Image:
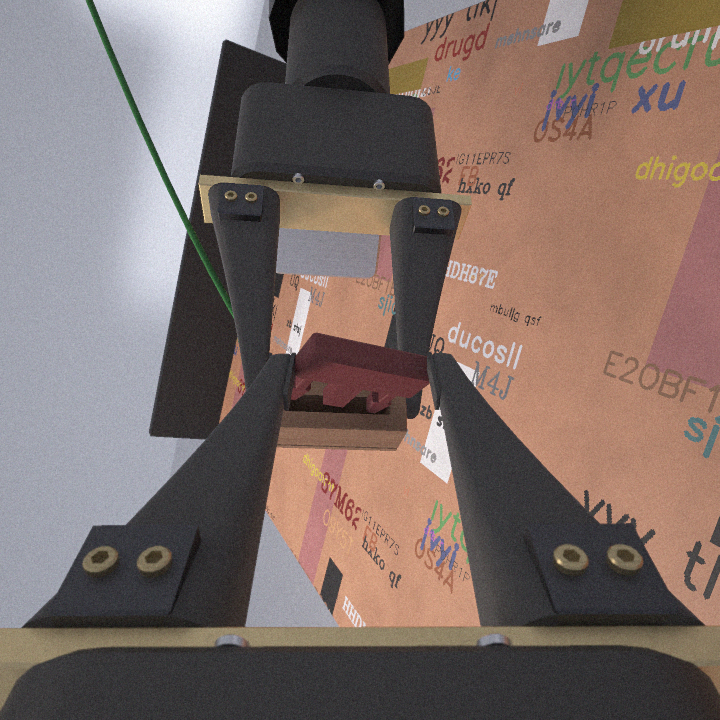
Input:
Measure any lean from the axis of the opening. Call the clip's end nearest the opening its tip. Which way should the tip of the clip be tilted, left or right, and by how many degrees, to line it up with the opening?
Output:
Right, 18 degrees
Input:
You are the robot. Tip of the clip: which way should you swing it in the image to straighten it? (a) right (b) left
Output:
a
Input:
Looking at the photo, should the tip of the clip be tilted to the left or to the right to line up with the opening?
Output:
To the right.
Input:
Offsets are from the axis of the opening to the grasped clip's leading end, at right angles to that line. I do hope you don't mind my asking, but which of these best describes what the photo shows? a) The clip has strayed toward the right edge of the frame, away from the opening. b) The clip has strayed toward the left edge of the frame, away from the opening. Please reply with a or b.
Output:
b
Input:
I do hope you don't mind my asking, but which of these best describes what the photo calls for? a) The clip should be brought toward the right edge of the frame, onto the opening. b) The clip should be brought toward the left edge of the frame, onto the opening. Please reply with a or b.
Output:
a
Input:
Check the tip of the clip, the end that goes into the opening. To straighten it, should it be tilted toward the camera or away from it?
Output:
Away from it
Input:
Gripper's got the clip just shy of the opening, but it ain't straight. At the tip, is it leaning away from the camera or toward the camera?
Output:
Toward
